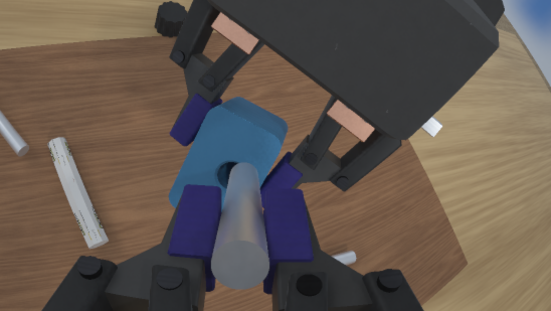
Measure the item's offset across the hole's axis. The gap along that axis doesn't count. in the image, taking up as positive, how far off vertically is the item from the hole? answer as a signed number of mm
+1.3 mm
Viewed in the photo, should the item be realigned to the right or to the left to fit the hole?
Left
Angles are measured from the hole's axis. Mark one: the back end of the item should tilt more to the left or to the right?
left
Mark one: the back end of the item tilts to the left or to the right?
right
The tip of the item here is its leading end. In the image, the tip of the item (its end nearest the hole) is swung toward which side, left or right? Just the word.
left
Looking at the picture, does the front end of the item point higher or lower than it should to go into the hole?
lower
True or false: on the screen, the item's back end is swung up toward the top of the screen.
True
